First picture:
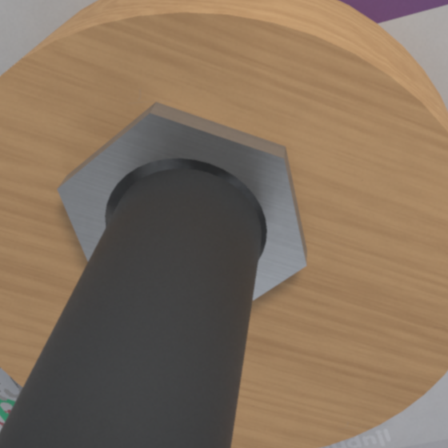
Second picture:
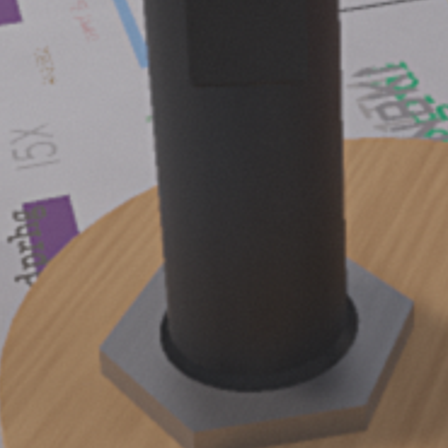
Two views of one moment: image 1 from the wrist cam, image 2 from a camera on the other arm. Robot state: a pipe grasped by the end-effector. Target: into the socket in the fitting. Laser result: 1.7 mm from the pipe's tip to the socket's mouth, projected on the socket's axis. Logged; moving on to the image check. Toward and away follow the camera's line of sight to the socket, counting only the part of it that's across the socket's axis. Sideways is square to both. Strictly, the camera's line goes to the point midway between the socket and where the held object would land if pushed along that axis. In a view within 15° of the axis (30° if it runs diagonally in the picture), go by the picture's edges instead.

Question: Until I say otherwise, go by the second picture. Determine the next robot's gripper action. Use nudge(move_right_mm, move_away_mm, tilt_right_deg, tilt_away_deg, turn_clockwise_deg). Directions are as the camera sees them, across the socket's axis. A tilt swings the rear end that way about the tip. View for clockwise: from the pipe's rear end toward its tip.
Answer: nudge(0.1, -0.9, 0, 0, 0)
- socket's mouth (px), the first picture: (186, 228)
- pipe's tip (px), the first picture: (188, 231)
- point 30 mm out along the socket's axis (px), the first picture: (162, 303)
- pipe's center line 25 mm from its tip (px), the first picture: (169, 293)
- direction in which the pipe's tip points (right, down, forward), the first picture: [-0.01, -0.51, 0.86]
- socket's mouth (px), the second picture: (259, 324)
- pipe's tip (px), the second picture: (258, 315)
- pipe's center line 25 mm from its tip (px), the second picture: (253, 217)
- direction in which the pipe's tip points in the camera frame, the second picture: [0.01, 0.93, 0.37]
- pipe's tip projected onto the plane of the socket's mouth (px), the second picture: (258, 321)
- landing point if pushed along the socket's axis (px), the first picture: (189, 228)
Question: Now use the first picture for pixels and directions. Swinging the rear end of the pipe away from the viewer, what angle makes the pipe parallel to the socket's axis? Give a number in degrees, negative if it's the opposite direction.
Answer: 0.0
